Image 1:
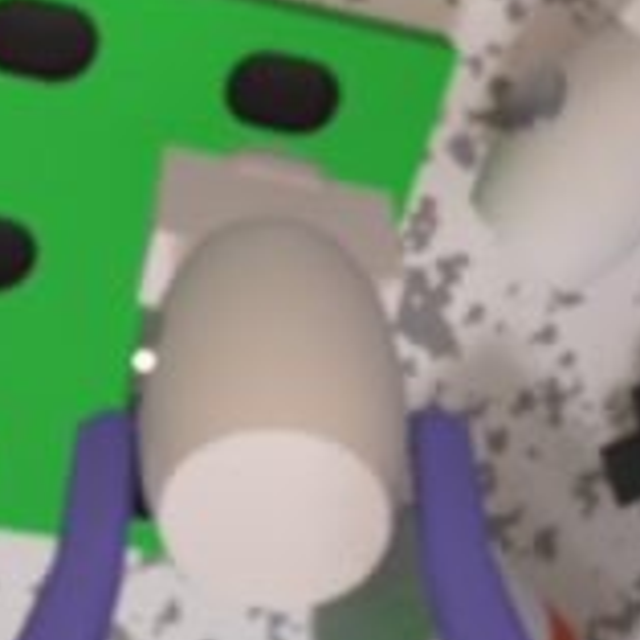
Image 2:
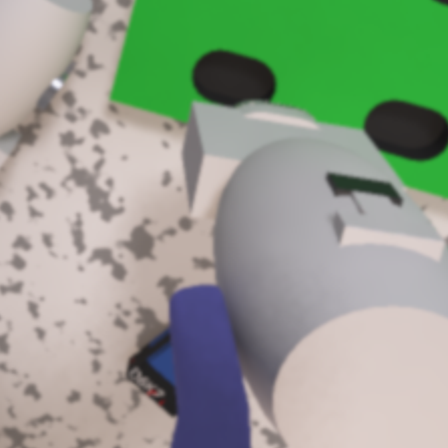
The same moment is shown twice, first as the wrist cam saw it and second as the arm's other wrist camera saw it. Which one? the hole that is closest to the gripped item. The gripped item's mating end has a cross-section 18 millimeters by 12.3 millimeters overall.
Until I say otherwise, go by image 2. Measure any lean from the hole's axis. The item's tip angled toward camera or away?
away

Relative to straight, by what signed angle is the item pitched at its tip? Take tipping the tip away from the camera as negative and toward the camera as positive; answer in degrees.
-2°

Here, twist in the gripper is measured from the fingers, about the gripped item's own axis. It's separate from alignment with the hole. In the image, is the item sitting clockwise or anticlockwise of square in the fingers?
clockwise

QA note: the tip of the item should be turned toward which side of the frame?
Right

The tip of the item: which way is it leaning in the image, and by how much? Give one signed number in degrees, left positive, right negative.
9°

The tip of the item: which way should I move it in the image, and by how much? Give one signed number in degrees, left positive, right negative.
-9°

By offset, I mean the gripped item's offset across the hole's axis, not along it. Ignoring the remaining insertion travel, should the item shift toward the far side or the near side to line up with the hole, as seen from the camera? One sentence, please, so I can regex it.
It should shift toward the far side.

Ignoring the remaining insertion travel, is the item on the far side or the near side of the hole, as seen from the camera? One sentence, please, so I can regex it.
It is on the near side.

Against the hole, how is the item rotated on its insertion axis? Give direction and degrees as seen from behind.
Anticlockwise 4°

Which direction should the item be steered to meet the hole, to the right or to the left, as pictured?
It should be steered to the left.
